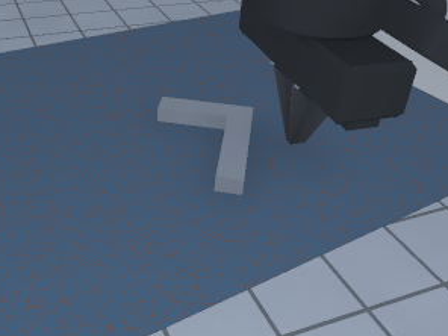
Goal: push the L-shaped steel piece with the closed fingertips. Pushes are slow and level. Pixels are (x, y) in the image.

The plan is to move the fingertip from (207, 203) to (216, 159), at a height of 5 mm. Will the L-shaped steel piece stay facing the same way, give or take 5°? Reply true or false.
true
